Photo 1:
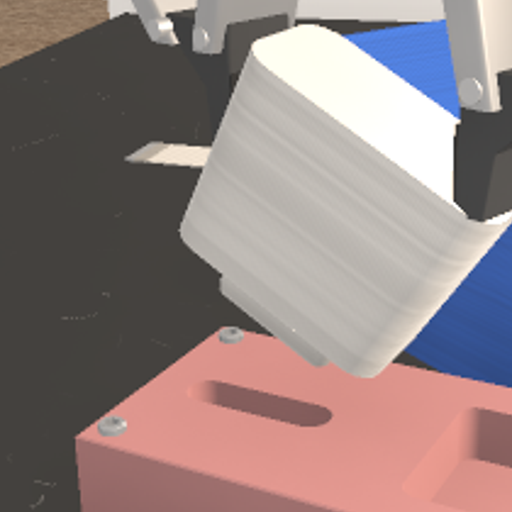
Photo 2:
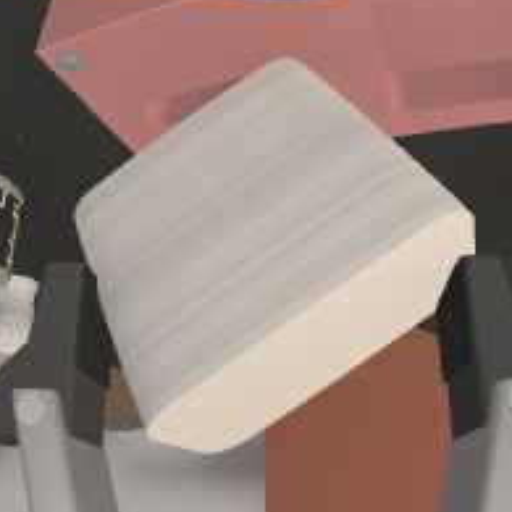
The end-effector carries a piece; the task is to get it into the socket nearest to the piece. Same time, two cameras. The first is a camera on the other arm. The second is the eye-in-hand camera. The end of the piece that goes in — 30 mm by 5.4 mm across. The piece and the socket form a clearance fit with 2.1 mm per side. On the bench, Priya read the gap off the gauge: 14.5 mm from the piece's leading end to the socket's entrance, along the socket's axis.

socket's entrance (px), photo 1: (257, 402)
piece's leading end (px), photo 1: (272, 324)
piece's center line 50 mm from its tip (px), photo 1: (381, 143)
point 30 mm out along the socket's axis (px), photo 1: (253, 273)
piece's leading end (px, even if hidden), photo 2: (183, 132)
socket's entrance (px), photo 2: (207, 101)
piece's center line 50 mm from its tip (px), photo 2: (306, 317)
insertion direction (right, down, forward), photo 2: [-0.04, -0.95, 0.30]
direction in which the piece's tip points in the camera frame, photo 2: [-0.51, -0.77, 0.40]
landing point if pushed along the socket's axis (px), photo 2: (187, 79)
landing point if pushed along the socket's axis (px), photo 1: (273, 384)
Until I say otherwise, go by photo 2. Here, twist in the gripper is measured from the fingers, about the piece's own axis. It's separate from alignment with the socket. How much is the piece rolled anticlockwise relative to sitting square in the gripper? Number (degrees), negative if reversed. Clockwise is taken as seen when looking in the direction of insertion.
20
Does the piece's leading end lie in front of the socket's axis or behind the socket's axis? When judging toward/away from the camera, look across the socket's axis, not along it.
in front
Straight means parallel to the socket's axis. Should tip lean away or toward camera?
toward
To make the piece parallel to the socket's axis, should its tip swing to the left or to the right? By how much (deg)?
right, 26°
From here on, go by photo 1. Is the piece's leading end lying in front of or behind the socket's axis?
behind
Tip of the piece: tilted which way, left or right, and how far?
26° to the left
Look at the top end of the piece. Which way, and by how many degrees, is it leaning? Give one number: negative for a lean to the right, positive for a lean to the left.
-26°
